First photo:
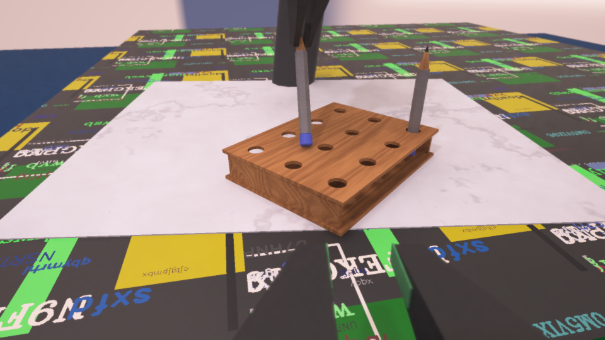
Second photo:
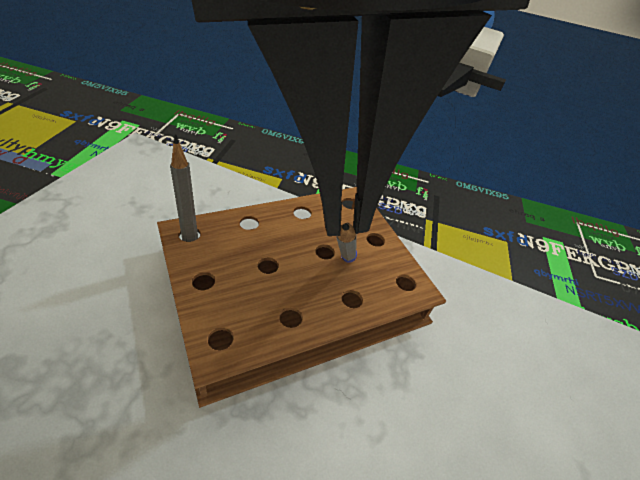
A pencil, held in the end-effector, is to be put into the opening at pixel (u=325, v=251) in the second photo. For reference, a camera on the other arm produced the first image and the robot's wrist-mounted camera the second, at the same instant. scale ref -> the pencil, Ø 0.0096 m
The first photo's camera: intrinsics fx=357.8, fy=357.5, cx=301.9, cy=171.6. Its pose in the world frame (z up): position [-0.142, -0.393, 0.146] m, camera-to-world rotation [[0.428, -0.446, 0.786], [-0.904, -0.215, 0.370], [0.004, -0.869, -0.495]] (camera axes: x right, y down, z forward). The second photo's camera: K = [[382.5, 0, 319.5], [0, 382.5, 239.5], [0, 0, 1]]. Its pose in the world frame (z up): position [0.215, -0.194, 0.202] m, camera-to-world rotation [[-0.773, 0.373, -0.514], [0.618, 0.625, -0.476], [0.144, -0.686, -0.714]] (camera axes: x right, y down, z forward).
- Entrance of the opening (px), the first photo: (325, 146)
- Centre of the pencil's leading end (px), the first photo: (306, 146)
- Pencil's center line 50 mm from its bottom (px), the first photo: (302, 83)
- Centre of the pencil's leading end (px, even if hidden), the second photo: (349, 255)
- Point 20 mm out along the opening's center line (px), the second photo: (330, 229)
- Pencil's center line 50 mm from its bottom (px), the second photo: (347, 242)
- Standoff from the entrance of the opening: 2.4 mm
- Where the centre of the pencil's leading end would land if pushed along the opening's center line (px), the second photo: (348, 257)
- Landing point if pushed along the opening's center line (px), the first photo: (306, 148)
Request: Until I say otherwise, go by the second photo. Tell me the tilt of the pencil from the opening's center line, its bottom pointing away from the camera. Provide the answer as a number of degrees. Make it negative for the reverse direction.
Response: 36.5
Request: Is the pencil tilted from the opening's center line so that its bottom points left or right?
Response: Right
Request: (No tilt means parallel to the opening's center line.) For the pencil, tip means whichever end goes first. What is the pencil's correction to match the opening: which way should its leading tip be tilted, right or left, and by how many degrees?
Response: Left, 4.5 degrees
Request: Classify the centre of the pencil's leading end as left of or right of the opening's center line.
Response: Right
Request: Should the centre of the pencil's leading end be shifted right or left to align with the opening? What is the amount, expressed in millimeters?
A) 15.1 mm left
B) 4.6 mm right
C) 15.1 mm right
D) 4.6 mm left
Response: A
